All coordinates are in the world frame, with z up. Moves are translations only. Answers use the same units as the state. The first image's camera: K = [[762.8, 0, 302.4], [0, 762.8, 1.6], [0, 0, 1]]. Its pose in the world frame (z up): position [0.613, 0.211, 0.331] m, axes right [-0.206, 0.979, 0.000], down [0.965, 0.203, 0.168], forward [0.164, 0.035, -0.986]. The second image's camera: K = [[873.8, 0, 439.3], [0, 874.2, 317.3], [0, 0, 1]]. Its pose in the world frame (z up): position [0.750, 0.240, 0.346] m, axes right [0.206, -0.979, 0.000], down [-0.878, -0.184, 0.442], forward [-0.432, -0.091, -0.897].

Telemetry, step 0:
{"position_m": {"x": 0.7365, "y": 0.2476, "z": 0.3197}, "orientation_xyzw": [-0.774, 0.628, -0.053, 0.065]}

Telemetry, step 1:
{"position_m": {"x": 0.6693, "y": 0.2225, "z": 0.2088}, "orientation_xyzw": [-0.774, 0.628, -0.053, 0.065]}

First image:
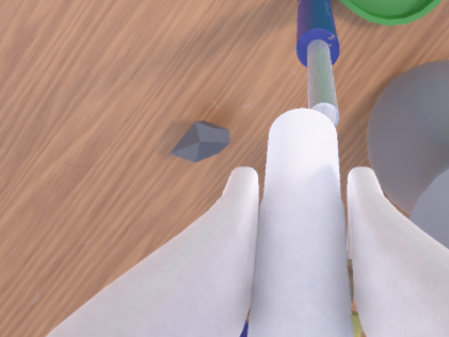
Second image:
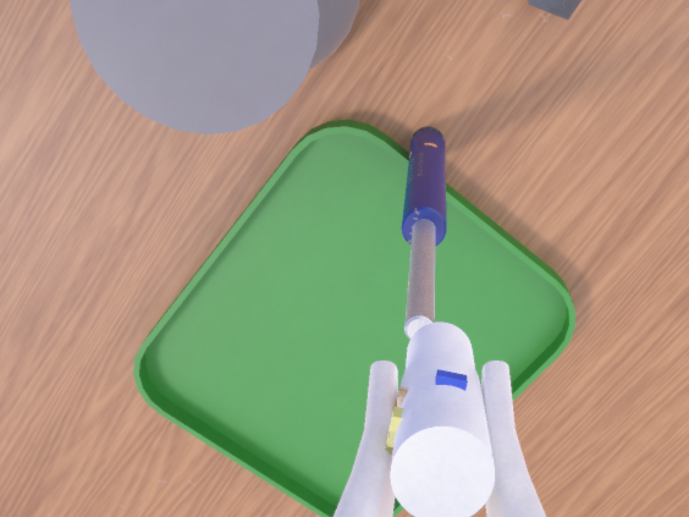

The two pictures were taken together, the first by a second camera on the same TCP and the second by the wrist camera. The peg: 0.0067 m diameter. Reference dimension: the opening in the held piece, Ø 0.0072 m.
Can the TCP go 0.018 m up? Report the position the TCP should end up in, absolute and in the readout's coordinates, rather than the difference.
{"x": 0.6693, "y": 0.2225, "z": 0.2268}
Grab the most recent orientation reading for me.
[-0.774, 0.628, -0.053, 0.065]
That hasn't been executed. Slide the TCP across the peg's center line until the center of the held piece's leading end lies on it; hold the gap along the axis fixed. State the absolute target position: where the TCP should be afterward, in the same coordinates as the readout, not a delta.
{"x": 0.6681, "y": 0.2269, "z": 0.2088}
